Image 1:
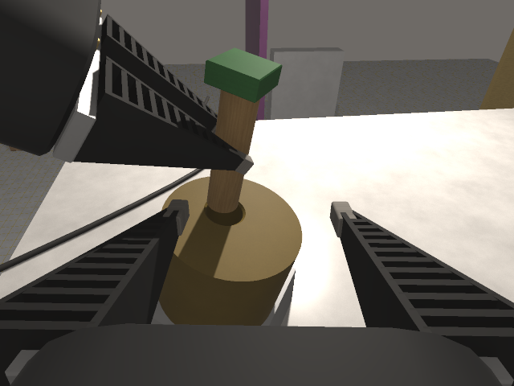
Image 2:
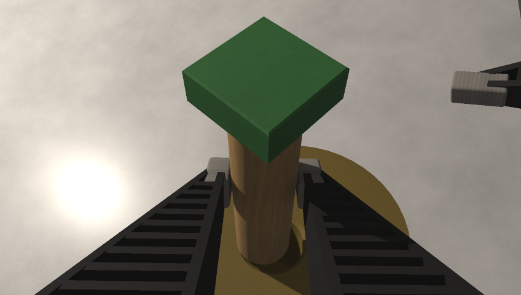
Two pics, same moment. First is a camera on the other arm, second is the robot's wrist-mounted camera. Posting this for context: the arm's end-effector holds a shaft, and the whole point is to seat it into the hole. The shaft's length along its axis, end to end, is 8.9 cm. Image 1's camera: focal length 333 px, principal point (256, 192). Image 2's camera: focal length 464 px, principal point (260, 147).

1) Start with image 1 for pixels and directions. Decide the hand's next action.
Move the shaft 2.6 mm right and 3.1 mm toward the camera. Then guide it straight in.
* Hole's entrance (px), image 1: (225, 210)
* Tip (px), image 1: (222, 201)
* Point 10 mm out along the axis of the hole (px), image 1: (227, 198)
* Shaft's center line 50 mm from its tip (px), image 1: (233, 134)
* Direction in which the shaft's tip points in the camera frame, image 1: [-0.19, 0.74, 0.64]
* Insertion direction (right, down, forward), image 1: [-0.22, 0.75, 0.63]
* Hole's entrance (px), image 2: (272, 241)
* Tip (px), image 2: (262, 239)
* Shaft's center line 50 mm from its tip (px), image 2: (264, 165)
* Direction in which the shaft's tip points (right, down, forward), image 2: [0.00, 0.59, 0.81]
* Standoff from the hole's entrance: 3.8 mm
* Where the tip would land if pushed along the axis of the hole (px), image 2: (262, 244)
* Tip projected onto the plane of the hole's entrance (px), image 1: (221, 206)
